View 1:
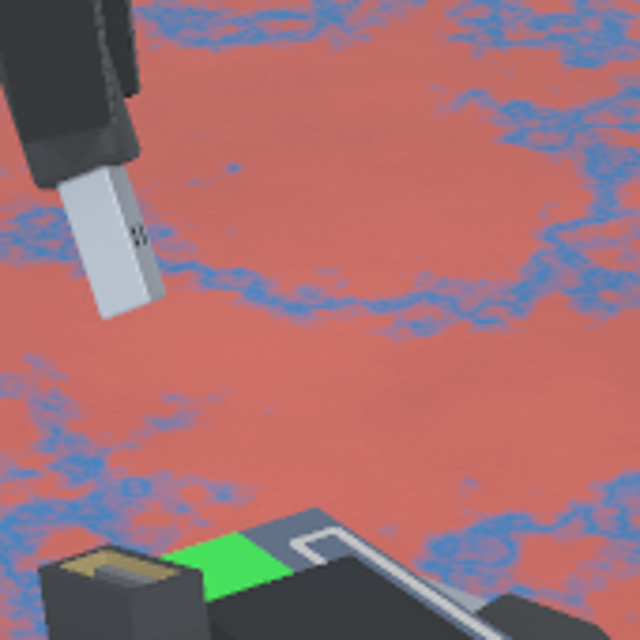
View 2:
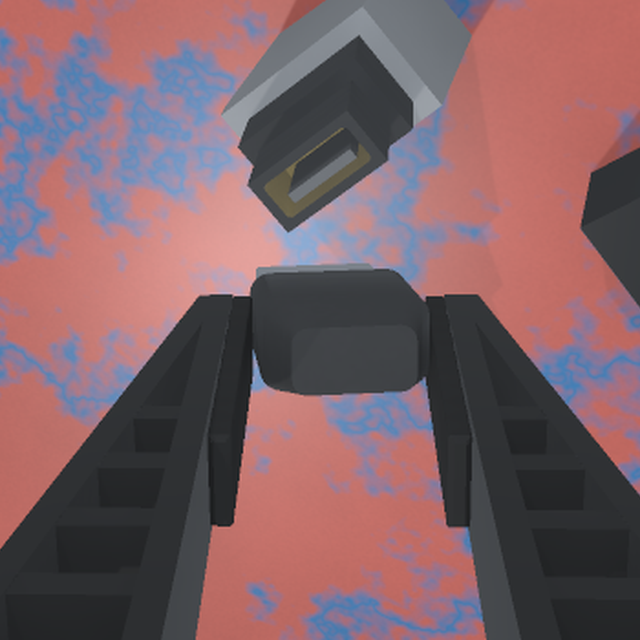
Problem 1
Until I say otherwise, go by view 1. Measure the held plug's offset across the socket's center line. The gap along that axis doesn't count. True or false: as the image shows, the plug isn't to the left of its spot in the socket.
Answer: True
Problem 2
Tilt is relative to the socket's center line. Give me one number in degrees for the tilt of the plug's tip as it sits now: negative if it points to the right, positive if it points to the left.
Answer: -11.2°
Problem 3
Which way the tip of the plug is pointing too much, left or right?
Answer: It points too much to the right.
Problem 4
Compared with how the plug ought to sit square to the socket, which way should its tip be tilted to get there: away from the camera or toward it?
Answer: Away from the camera
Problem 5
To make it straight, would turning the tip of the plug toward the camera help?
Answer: No
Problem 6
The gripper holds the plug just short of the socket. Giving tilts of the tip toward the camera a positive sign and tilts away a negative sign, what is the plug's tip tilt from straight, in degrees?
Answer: +12.5°
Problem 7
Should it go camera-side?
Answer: Yes.
